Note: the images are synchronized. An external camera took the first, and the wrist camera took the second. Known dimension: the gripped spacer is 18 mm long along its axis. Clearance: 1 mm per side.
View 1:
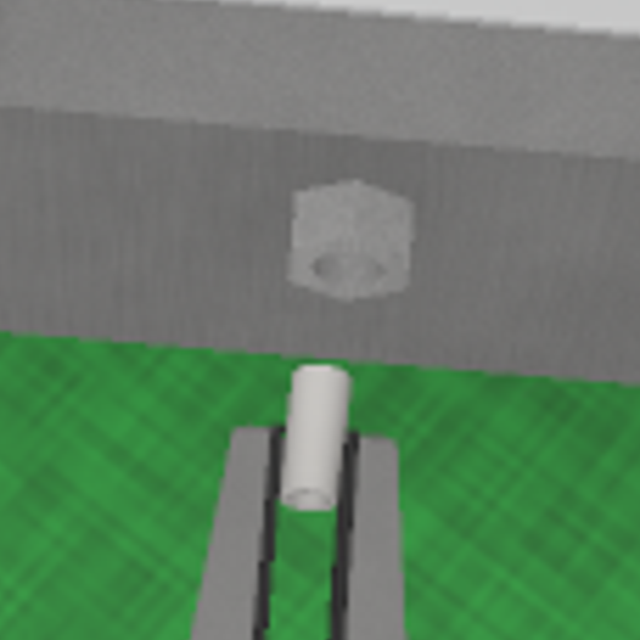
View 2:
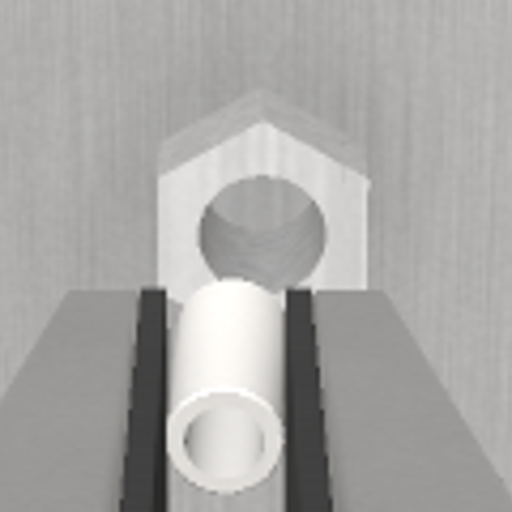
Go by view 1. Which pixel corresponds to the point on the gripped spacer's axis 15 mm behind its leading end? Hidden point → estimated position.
x=310, y=478
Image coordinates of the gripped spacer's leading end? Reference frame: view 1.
x=322, y=377
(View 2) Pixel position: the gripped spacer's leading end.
x=232, y=329
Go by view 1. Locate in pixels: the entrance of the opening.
x=348, y=269
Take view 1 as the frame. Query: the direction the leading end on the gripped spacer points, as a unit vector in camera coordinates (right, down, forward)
[0.08, -0.81, 0.57]
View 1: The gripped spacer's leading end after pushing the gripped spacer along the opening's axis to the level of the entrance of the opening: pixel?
x=330, y=271
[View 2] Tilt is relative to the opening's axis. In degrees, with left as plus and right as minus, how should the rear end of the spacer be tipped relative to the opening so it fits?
-2°
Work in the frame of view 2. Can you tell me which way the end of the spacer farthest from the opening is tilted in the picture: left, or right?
Left
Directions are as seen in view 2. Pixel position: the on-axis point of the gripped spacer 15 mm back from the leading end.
x=226, y=421
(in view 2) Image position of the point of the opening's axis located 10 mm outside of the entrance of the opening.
x=264, y=282
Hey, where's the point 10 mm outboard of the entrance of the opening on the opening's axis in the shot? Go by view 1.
x=343, y=333
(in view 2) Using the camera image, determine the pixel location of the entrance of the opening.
x=262, y=235
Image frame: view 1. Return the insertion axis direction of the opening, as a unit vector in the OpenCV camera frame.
[0.05, -0.80, 0.60]
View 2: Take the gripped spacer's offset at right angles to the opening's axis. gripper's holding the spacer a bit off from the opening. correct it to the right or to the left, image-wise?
to the right
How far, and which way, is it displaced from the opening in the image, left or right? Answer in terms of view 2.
2.5 mm left
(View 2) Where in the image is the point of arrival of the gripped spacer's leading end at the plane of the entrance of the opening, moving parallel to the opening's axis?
x=232, y=250
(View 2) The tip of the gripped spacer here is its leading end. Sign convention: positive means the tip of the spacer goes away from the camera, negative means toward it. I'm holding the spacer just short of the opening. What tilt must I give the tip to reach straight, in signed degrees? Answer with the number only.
2
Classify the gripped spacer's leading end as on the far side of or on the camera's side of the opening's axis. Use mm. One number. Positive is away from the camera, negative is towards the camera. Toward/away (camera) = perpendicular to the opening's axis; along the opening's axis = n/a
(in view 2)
+1.2
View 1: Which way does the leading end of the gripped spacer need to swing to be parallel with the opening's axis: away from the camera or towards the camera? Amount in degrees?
away, 2 degrees
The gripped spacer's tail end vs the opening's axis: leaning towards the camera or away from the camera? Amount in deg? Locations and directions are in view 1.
away, 2 degrees
